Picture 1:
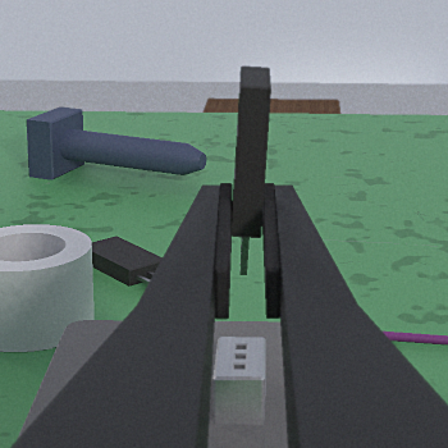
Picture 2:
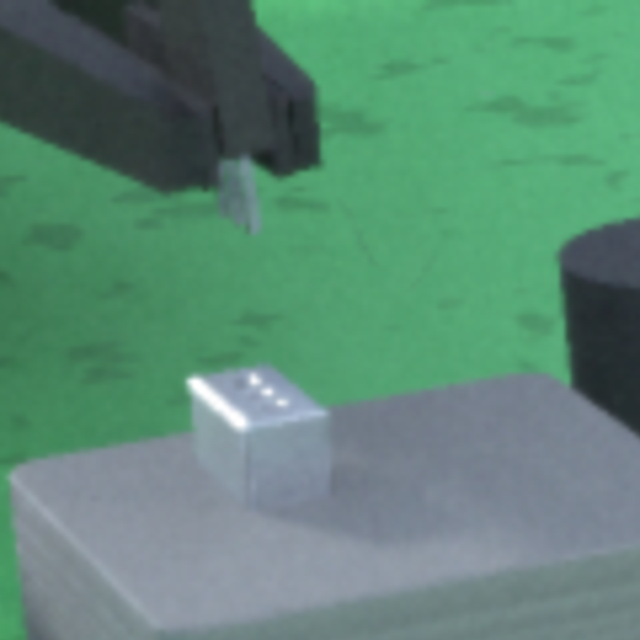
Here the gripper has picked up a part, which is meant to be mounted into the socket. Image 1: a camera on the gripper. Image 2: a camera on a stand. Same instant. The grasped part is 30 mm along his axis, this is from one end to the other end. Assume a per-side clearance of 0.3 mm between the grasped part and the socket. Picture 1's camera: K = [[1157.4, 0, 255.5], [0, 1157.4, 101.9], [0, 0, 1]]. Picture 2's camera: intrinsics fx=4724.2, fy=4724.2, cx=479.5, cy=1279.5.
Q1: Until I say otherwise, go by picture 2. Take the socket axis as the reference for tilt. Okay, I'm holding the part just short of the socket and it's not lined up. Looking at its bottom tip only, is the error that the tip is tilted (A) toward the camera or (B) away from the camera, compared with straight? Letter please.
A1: A
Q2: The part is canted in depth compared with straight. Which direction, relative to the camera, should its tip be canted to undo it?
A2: Away from the camera
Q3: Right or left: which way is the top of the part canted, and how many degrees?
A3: Left, 4.4 degrees
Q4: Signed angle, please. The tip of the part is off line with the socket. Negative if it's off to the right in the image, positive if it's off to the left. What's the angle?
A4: -4.4°
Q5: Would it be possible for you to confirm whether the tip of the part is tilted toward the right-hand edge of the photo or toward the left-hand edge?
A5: It is tilted toward the right-hand edge.
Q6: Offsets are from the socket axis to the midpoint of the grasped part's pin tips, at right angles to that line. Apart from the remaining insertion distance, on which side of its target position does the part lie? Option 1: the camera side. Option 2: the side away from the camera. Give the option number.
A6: 1
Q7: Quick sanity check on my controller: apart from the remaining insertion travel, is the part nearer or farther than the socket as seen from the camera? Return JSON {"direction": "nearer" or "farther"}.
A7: {"direction": "nearer"}
